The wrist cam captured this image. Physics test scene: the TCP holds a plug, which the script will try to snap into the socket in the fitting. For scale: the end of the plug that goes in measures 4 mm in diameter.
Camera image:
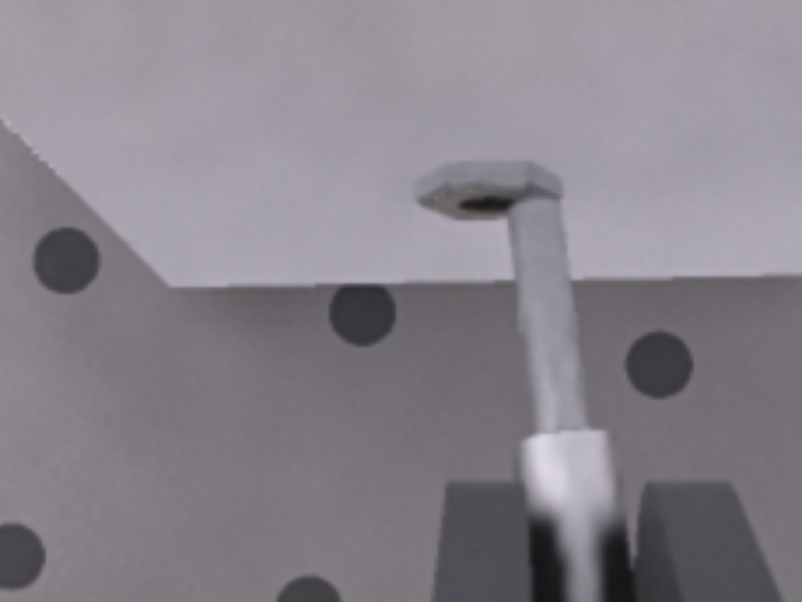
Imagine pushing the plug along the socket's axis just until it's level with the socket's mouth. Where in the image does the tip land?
(533, 197)
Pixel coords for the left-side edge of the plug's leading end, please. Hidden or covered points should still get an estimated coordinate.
(513, 205)
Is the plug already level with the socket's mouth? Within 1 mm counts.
Yes
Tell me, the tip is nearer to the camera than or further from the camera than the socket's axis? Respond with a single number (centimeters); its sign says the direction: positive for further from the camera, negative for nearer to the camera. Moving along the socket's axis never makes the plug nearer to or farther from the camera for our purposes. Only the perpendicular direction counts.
-0.15
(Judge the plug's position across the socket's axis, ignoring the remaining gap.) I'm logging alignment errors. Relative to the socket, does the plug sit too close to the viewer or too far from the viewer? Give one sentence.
It sits too close to the viewer.
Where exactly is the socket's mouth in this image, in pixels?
(488, 204)
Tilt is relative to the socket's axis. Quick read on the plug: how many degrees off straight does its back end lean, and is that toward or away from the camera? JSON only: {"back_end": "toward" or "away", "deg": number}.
{"back_end": "toward", "deg": 8}
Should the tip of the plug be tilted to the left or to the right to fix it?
The tip should be tilted to the right.
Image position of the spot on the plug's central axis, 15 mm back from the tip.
(558, 403)
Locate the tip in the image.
(533, 203)
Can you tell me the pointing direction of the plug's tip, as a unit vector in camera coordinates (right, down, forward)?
[-0.11, -0.98, 0.17]
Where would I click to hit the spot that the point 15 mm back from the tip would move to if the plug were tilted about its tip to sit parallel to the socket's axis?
(537, 410)
